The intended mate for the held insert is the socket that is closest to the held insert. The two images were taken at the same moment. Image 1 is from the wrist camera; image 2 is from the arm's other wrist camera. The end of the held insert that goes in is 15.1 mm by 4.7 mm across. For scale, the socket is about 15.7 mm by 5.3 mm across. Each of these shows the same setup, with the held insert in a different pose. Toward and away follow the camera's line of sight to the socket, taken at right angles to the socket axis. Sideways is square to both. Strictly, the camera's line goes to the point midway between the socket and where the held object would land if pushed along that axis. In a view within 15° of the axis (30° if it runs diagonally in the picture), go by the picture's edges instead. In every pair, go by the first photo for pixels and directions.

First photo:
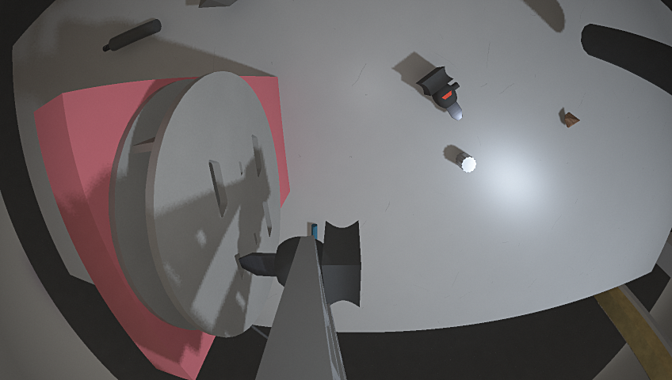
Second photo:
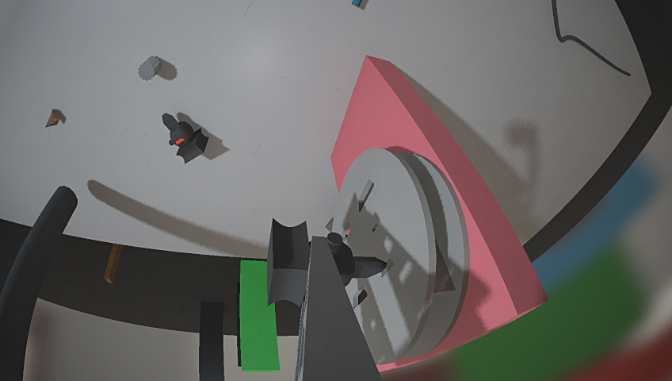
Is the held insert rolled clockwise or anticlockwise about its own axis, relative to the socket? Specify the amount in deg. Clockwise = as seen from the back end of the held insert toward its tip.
Anticlockwise, 9°
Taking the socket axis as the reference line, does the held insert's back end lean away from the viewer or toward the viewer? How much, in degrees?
Away, 2°
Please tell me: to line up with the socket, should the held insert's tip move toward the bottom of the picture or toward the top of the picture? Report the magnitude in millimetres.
Down, 2 mm
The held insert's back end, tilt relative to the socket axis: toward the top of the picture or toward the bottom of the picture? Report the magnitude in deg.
0°
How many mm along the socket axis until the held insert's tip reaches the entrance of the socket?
0 mm

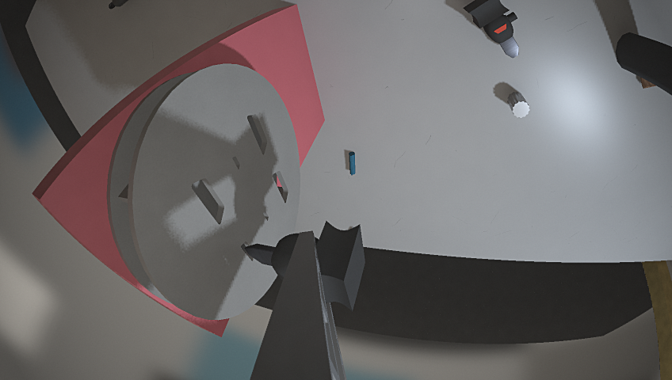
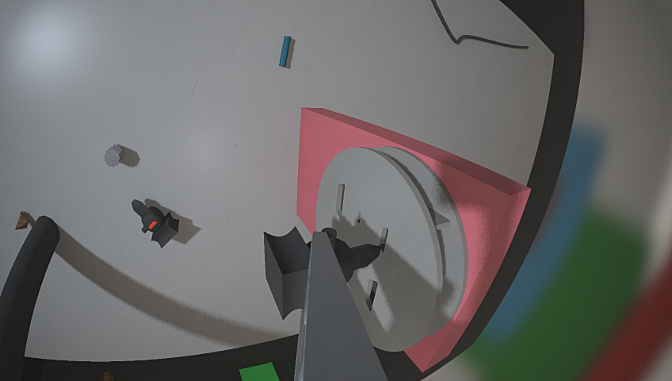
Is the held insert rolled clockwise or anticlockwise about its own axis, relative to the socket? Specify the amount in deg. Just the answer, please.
Clockwise, 4°
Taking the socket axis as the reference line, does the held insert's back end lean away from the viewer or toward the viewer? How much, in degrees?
0°
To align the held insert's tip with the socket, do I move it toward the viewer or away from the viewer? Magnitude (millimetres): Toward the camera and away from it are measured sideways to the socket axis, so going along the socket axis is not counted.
Away, 6 mm
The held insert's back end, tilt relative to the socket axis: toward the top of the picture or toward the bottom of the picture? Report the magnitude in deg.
0°
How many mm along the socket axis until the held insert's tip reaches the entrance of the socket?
3 mm

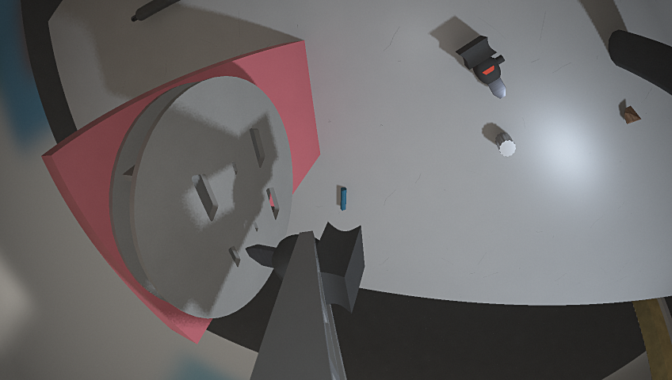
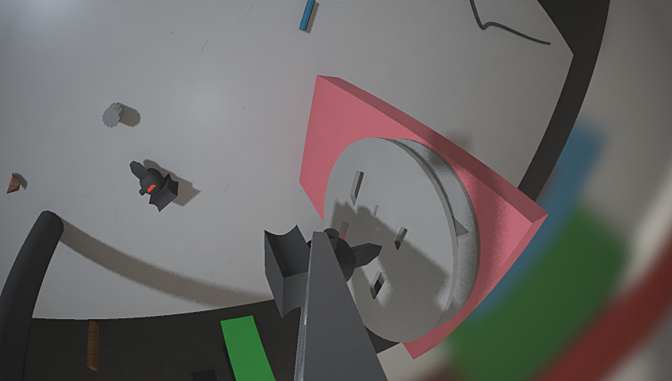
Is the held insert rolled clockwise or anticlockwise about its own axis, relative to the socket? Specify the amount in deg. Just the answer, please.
Anticlockwise, 2°
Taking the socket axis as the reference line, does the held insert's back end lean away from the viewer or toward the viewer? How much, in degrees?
Toward, 1°
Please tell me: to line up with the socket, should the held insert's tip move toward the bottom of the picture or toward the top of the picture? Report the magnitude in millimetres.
Down, 4 mm
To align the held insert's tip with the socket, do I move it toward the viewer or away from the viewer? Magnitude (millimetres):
Away, 5 mm
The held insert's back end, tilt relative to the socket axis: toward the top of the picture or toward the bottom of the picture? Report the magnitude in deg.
Up, 1°
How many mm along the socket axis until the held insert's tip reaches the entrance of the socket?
11 mm

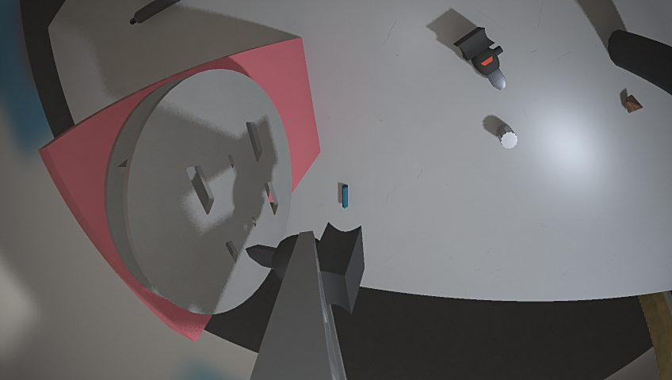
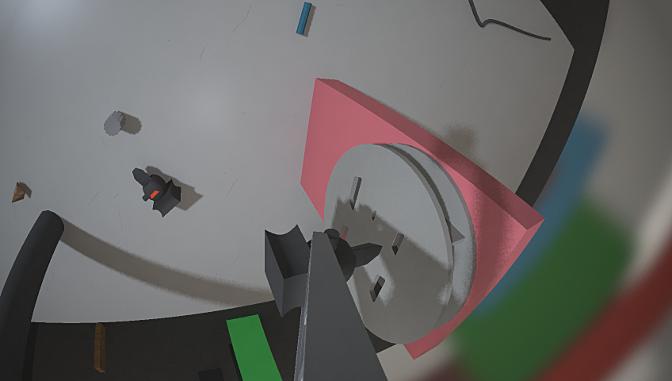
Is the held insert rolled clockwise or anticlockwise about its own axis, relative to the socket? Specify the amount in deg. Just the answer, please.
0°
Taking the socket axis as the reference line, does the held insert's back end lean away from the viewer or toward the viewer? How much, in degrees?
0°
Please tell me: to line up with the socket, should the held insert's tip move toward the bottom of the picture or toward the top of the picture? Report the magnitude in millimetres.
Down, 1 mm
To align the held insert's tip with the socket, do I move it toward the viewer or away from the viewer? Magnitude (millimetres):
Away, 1 mm
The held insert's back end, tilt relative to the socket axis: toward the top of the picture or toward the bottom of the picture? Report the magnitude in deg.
0°
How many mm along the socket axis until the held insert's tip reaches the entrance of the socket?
12 mm

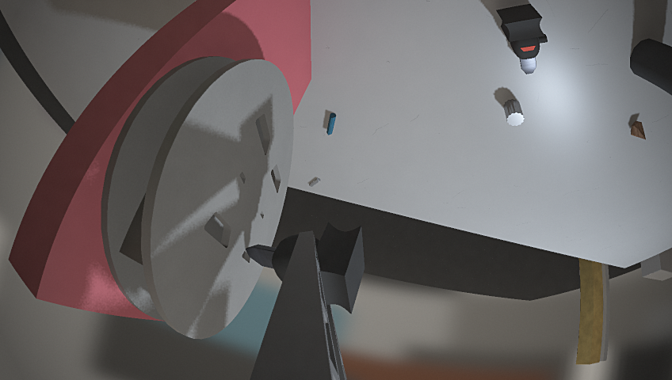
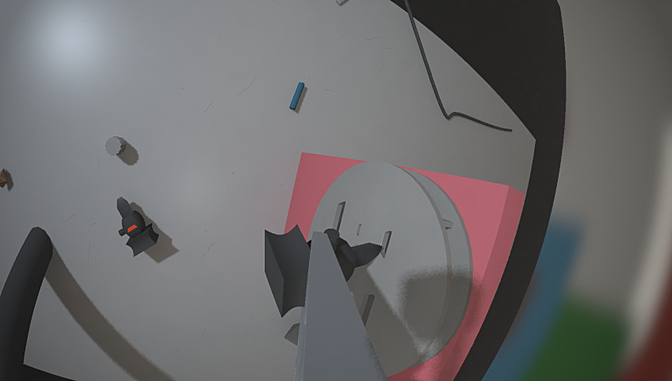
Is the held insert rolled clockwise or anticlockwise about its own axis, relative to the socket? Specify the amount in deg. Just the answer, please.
Clockwise, 24°
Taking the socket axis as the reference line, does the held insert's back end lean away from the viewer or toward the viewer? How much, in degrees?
Toward, 16°
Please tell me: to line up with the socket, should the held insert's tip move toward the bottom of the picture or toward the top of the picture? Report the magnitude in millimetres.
Down, 2 mm
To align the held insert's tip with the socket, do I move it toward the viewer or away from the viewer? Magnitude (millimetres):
Away, 4 mm
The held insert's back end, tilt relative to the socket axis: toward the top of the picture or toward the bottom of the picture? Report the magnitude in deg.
Up, 4°
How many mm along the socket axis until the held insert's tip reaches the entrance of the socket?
1 mm
